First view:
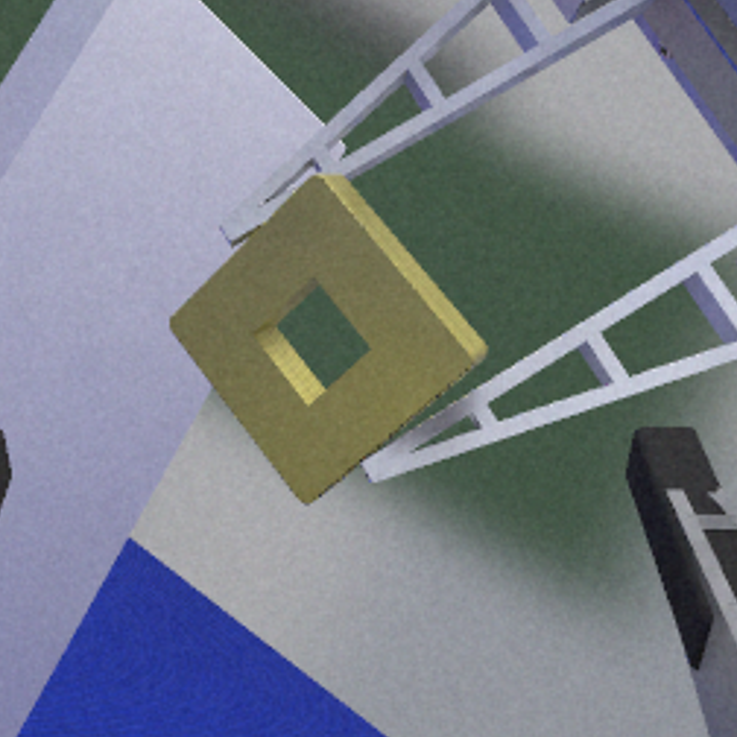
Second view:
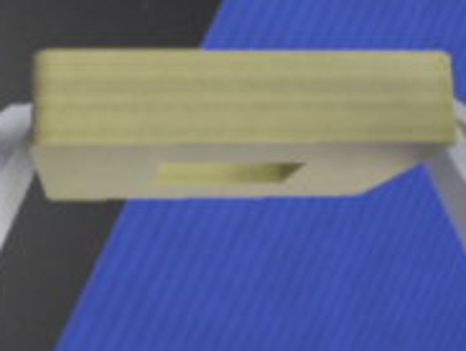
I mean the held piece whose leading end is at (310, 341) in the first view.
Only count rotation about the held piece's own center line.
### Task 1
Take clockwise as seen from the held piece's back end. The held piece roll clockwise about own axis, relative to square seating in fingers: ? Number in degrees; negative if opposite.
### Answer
8.3
